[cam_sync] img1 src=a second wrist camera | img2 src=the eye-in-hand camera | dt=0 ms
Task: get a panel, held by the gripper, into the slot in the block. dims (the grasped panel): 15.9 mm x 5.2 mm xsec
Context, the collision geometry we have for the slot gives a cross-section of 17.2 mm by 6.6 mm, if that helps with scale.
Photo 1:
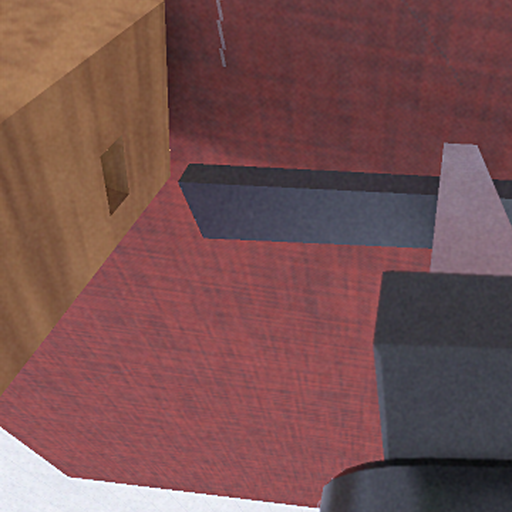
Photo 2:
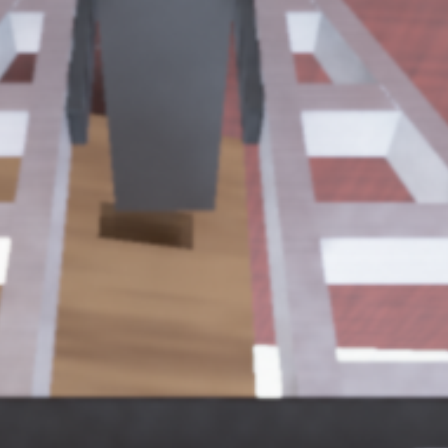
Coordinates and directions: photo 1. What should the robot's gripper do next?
Swing the panel's rear end 14° down in the image and 11° farther from the camera, pivoting on its tip. Shift the panel 2.1 mm farther from the camera. Then push it straight in.
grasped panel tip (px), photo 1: [195, 202]
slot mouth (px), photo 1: [115, 176]
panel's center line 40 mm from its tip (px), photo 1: [398, 212]
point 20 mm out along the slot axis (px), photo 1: [220, 208]
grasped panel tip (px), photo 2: [165, 196]
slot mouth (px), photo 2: [146, 225]
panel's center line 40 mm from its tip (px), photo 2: [165, 41]
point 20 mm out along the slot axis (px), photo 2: [182, 178]
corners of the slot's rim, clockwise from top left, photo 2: [100, 200], [192, 213], [193, 250], [98, 237]
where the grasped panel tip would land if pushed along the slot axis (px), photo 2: [138, 232]
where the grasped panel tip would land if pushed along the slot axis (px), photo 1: [110, 176]

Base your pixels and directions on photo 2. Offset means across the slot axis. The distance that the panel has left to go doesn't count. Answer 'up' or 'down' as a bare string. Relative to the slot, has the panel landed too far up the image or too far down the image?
down

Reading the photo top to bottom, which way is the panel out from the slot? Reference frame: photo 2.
Toward the bottom

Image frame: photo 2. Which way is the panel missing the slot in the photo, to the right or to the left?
It's missing it to the left.
